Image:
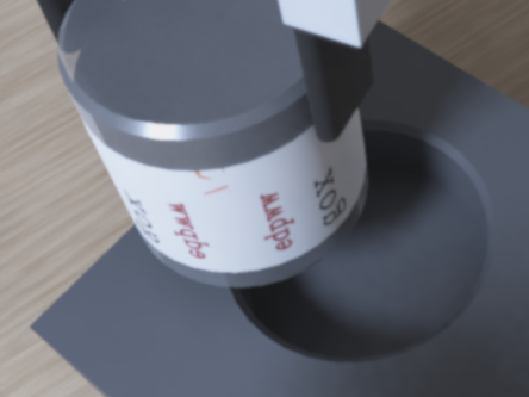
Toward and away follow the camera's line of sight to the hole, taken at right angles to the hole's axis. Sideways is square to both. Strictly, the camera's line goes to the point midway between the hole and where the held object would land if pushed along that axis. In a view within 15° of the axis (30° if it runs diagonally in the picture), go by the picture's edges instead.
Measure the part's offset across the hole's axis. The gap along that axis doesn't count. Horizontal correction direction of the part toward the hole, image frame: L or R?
R
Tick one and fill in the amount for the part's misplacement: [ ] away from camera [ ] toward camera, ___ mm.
Away from camera, 20.4 mm
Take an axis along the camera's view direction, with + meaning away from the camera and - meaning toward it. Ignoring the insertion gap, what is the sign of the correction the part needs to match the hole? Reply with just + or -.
-
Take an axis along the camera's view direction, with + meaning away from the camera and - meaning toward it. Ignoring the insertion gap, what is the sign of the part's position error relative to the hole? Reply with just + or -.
+
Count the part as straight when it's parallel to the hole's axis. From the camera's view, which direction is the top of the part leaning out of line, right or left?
Right
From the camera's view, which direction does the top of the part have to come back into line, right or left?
Left
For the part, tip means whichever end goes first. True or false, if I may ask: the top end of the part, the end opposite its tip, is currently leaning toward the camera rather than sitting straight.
False
